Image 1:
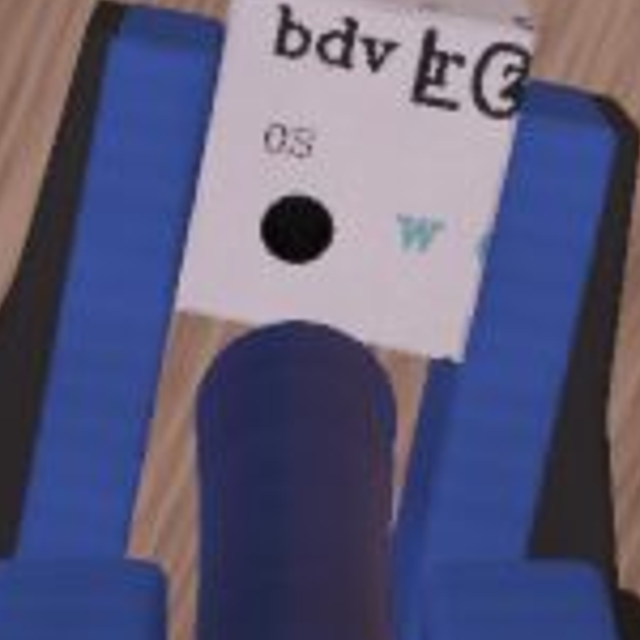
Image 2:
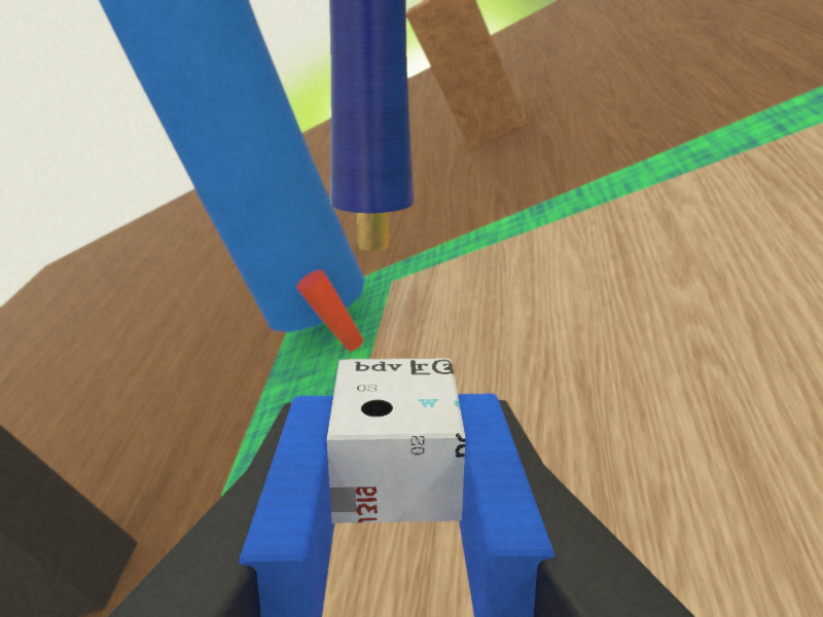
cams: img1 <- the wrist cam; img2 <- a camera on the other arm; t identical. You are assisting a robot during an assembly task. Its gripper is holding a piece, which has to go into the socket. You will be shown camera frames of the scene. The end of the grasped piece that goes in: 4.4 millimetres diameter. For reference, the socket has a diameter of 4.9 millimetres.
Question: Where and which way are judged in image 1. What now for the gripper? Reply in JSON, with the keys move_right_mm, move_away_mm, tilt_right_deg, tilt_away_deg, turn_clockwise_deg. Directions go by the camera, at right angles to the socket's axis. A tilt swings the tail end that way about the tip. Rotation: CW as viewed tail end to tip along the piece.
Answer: {"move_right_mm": 0.0, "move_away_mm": 0.0, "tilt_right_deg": 0, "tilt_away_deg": 0, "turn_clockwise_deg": 0}
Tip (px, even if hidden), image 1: x=296, y=373
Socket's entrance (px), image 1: x=297, y=229
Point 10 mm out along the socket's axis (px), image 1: x=296, y=277
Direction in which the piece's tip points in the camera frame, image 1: [-0.02, -0.28, 0.96]
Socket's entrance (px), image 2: x=376, y=408
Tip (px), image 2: x=373, y=246
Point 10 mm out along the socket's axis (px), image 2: x=375, y=353
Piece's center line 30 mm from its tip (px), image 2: x=367, y=15
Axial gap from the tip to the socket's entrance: 27.3 mm
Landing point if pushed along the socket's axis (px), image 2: x=376, y=408
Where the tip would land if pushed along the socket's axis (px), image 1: x=297, y=229
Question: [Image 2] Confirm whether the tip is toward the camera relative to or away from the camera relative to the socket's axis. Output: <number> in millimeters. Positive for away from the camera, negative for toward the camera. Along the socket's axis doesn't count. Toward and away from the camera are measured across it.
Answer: 0.0
